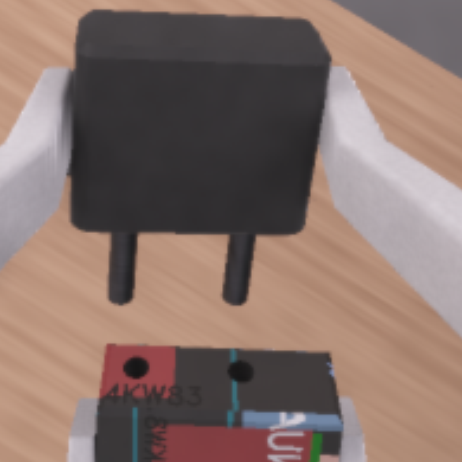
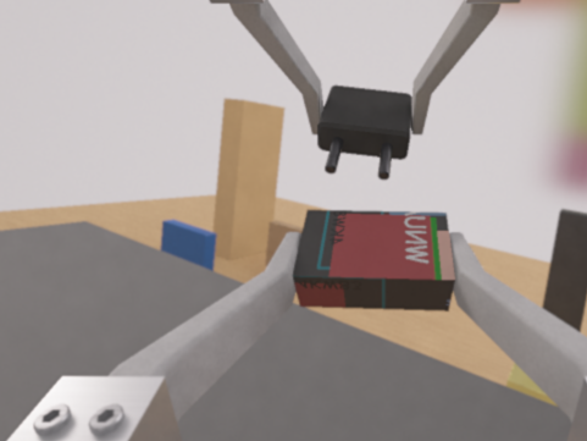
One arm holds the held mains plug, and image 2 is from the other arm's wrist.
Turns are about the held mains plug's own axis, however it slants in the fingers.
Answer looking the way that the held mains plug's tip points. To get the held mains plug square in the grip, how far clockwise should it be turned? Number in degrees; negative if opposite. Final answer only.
4.4

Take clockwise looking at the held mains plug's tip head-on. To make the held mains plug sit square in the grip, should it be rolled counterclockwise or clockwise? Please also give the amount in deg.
4.4 degrees counterclockwise

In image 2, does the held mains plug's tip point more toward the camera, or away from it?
Toward

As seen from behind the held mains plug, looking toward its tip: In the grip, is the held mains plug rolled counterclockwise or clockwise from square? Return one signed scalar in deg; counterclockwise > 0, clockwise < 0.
4.4

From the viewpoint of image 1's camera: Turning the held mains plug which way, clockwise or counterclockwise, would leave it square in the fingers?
Clockwise
